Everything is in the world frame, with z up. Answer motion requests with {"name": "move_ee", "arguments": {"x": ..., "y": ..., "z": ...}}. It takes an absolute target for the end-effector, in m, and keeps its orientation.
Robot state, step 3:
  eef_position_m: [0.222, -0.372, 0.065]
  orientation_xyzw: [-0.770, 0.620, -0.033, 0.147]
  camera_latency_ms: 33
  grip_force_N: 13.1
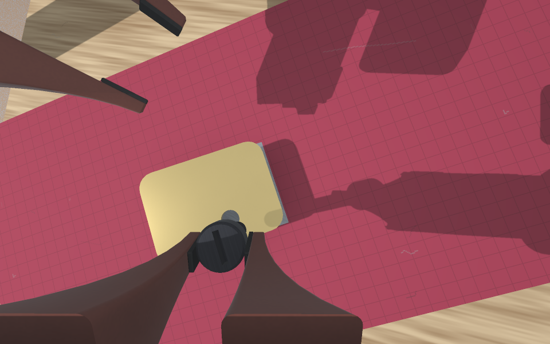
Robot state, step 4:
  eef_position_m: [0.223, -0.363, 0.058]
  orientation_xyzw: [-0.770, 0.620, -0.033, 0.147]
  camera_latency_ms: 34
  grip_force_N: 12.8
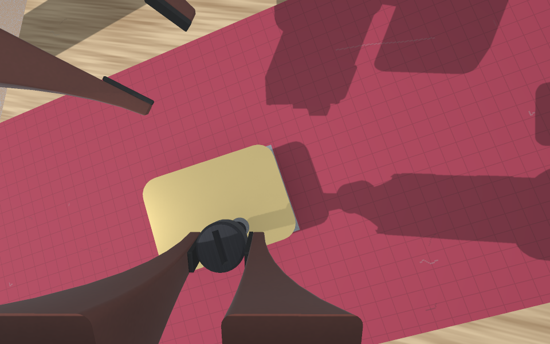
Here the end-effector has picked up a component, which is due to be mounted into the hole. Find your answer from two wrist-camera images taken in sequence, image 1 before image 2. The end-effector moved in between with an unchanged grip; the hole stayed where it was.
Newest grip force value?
12.8 N
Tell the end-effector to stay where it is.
{"name": "move_ee", "arguments": {"x": 0.223, "y": -0.363, "z": 0.058}}
